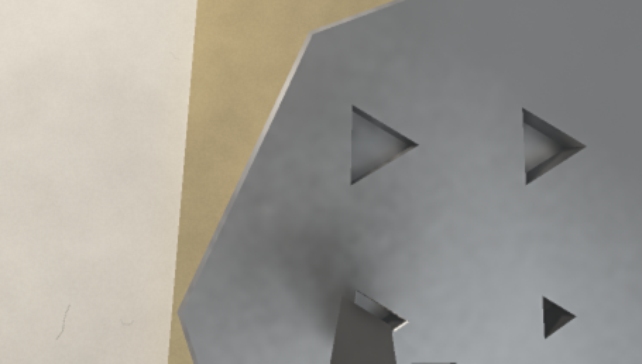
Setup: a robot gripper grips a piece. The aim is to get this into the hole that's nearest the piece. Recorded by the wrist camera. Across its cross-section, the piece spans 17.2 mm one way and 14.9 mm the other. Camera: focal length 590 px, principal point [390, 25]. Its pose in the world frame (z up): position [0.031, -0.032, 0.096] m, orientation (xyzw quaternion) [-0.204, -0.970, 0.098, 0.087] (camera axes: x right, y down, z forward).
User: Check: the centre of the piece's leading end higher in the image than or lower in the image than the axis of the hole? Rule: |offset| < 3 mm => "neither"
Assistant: neither

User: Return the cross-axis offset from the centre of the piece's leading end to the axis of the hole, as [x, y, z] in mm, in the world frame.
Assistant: [-4.3, 1.6, 0.0]

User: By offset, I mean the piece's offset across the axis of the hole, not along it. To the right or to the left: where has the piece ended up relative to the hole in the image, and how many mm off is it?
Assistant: To the left, 4.6 mm

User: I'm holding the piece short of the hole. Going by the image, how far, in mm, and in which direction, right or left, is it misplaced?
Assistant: 4.6 mm, left

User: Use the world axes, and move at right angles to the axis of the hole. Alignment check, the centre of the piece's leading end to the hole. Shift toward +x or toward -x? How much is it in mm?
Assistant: 4.3 mm -x

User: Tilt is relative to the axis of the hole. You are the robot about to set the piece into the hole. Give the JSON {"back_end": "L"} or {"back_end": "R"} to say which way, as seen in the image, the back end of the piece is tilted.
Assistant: {"back_end": "L"}

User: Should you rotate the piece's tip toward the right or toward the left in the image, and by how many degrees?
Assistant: Toward the left, 5.1°

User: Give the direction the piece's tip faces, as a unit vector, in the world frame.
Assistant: [-0.08, 0.03, -1.00]

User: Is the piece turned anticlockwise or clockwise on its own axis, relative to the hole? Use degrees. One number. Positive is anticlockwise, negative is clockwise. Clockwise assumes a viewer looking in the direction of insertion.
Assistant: 0.0
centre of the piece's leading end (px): [358, 326]
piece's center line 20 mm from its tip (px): [357, 346]
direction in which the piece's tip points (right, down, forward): [-0.04, 0.22, 0.97]
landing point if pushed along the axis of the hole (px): [357, 324]
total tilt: 5.2 deg
